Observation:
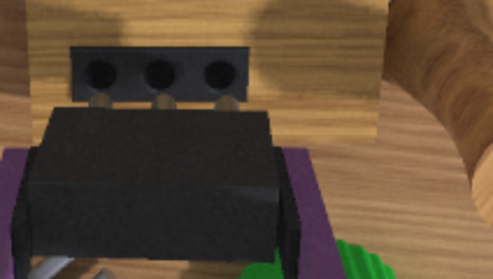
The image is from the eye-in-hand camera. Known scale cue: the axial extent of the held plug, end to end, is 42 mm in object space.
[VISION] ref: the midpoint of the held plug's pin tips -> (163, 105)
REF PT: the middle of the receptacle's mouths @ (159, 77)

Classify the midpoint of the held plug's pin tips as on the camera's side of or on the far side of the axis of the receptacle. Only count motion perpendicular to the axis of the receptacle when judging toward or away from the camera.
far side
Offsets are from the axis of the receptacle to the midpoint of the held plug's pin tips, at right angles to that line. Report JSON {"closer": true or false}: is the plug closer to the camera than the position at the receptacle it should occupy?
{"closer": false}
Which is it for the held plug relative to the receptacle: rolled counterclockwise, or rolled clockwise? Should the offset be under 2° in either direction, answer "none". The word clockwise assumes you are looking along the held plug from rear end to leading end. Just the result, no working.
none
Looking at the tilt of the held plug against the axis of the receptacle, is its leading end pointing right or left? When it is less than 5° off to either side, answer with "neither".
neither
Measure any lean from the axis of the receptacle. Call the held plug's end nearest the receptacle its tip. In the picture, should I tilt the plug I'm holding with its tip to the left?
Yes
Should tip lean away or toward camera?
toward
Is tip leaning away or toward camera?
away
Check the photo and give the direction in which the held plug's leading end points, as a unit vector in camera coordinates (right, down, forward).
[0.05, -0.33, 0.94]
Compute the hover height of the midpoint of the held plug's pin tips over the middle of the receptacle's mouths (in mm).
11.1
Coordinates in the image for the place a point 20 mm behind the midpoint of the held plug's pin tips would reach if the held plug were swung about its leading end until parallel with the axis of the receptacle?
(164, 158)
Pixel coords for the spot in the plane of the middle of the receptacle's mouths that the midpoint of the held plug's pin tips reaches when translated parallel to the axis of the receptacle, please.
(163, 80)
